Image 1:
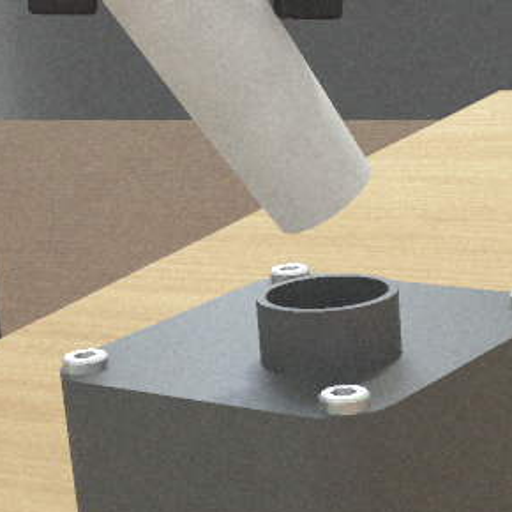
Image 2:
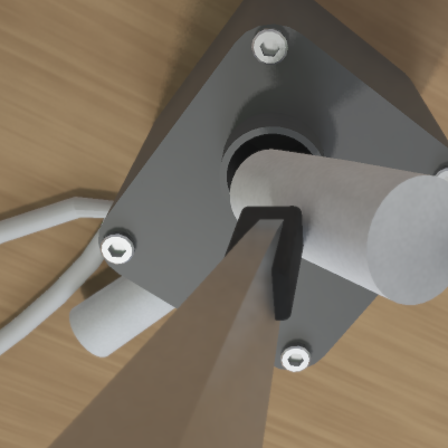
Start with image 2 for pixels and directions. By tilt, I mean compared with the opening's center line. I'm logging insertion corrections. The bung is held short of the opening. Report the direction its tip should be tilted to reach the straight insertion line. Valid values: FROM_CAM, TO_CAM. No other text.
TO_CAM
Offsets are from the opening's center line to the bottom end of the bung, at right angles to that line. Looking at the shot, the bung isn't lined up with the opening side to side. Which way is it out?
Left
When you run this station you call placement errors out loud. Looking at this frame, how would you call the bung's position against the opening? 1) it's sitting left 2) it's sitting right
1
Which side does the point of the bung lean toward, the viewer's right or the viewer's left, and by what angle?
The viewer's left, 29°
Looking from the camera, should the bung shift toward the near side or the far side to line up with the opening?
Far side
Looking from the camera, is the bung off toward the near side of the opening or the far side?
Near side
